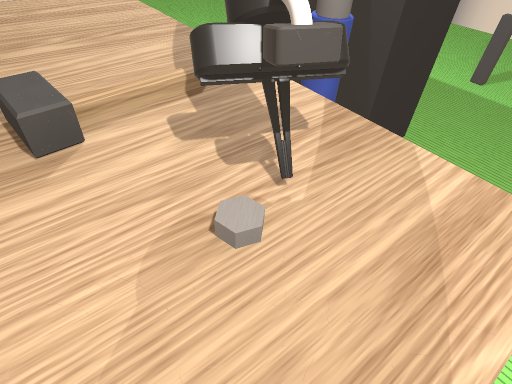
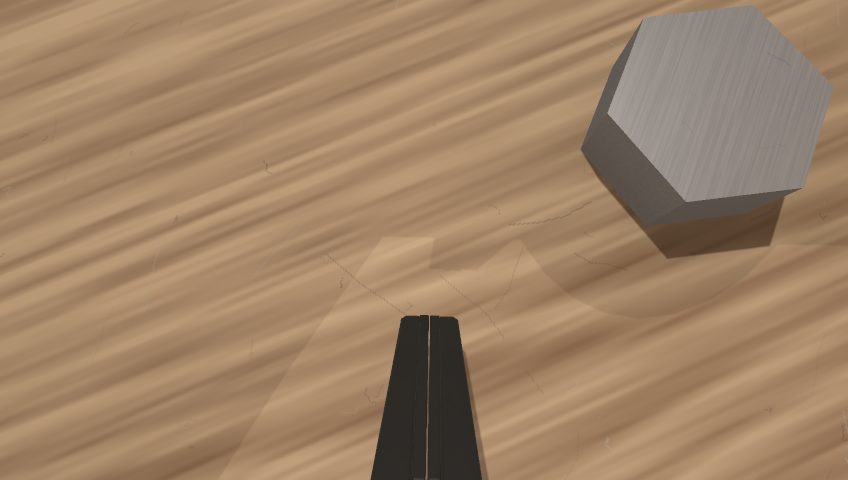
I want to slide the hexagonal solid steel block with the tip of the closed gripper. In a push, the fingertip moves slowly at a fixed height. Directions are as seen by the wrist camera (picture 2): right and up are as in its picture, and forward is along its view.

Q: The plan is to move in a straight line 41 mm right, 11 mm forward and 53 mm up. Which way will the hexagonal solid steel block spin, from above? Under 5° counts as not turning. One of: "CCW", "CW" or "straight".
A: CW
